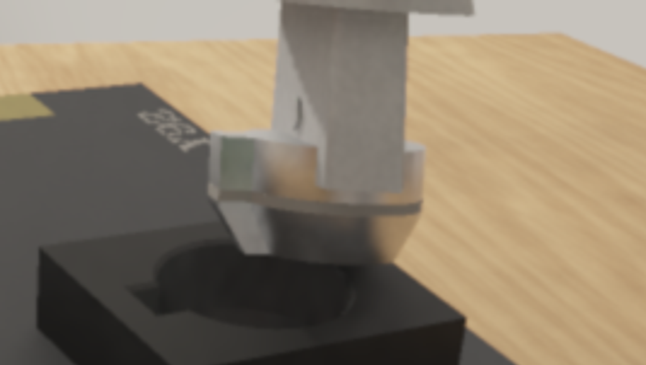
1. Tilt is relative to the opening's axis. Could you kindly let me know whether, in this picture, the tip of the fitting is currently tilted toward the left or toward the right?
The tip is tilted toward the right.

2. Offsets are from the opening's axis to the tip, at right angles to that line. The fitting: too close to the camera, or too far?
Too far

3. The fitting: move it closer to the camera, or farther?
Closer

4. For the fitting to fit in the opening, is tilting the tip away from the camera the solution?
Yes

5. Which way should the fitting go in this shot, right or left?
It should go left.

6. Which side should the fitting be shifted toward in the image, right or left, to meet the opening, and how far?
Left, 5.9 mm
